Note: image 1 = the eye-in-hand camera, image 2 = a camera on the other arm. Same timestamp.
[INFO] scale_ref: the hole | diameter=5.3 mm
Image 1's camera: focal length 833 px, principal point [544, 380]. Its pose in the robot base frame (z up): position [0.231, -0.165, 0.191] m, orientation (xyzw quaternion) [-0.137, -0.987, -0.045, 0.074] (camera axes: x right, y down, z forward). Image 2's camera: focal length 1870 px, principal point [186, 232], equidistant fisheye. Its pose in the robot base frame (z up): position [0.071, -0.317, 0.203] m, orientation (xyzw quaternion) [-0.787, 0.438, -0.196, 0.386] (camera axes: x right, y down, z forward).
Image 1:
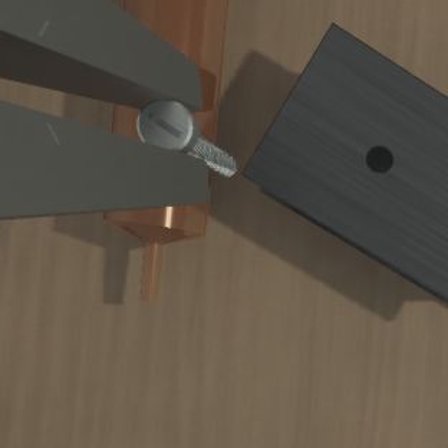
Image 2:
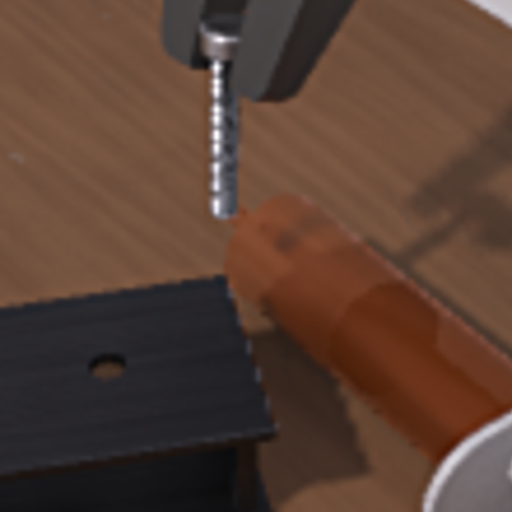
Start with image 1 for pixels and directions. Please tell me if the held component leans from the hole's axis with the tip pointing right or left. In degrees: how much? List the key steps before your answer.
Tip at [225, 166]
30 mm back along its center line: [168, 128]
If it were straight, that would be at [179, 127]
The difference has a component of 11.6 px left
At about 7.41 px/mm, that's 11.6 / 7.41 = 1.6 mm
Its back end leans asin(1.6 / 30) = 3° that way, so its tip points right
Answer: right, 3°

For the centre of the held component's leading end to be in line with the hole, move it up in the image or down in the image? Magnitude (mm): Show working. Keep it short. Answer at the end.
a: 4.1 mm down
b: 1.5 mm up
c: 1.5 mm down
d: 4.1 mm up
Tip at [225, 166], hole at [379, 159]
Gap along the axis ≈ 11.0 mm
Pushed straight in, it lands at [238, 177]
Its miss has a component of 21.5 px down in the image
Scale that way ≈ 5.24 px/mm
Offset = 21.5 / 5.24 = 4.1 mm
Answer: d

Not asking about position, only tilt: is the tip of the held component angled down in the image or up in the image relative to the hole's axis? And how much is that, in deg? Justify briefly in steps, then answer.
Tip at [225, 166]
30 mm back along its center line: [168, 128]
If it were straight, that would be at [179, 127]
The difference has a component of 0.9 px down in the image
At about 7.13 px/mm, that's 0.9 / 7.13 = 0.1 mm
Its back end leans asin(0.1 / 30) = 0° that way
Answer: 0°

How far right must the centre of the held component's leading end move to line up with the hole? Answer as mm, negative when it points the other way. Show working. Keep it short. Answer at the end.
Tip at [225, 166], hole at [379, 159]
Gap along the axis ≈ 11.0 mm
Pushed straight in, it lands at [238, 177]
Its miss has a component of 141.7 px left
Scale that way ≈ 5.33 px/mm
Offset = 141.7 / 5.33 = 26.6 mm
Answer: 26.6
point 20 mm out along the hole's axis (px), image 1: [375, 137]
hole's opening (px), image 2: [107, 365]
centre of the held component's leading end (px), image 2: [223, 212]
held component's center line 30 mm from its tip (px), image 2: [227, 36]
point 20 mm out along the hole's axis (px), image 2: [99, 257]
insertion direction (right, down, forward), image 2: [0.03, 0.78, 0.62]
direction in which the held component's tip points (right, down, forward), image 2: [-0.01, 0.80, 0.59]
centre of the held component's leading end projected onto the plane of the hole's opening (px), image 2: [225, 269]
